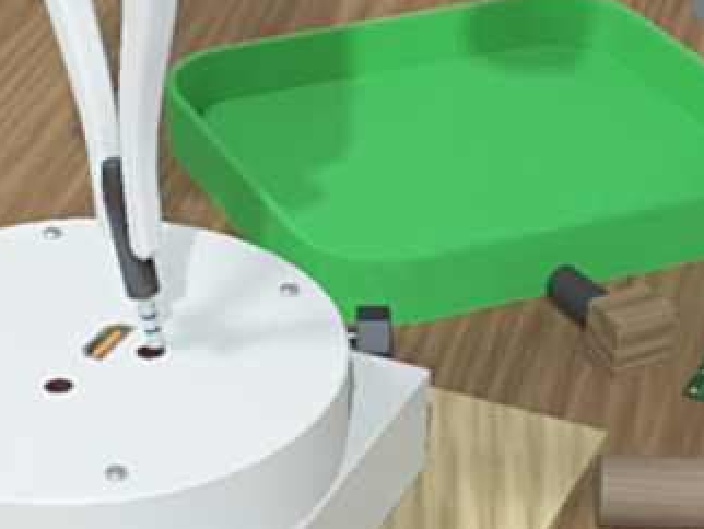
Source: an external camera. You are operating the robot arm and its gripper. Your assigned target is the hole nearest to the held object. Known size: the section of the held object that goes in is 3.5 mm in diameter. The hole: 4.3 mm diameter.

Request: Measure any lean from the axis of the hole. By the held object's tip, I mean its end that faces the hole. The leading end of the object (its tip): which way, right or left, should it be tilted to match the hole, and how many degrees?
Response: Left, 9.3°
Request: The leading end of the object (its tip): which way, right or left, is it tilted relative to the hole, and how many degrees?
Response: Right, 9.3°
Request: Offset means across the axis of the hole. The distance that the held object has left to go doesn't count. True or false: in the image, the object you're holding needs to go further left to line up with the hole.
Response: True
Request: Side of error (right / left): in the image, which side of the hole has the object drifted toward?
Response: Right
